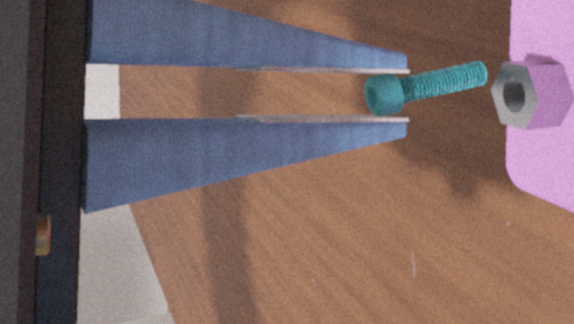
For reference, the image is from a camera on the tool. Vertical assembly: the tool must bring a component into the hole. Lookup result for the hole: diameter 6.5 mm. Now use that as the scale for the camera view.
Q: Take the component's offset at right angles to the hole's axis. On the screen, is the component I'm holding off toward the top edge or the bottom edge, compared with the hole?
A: top
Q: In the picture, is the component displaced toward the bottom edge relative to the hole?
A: No
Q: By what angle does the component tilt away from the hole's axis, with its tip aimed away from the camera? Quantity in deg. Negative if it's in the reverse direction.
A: -5
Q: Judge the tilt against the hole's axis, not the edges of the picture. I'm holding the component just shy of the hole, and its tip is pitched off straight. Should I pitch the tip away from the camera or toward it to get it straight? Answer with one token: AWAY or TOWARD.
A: AWAY
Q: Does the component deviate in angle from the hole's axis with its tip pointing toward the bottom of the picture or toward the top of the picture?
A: Up
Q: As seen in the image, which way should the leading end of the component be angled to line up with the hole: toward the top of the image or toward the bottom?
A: bottom
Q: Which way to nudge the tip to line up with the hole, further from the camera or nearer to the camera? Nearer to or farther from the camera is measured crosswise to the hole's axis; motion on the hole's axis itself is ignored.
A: Nearer
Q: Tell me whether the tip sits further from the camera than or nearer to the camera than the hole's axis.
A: Further
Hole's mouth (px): (513, 95)
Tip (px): (480, 72)
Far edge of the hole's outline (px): (502, 96)
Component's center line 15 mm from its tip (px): (414, 87)
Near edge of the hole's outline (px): (525, 94)
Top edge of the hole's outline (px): (512, 78)
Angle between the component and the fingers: 13°
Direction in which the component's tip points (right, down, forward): [0.91, -0.18, 0.36]
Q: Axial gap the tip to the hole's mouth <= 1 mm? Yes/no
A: Yes
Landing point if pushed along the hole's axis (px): (482, 72)
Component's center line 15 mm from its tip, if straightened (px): (416, 76)
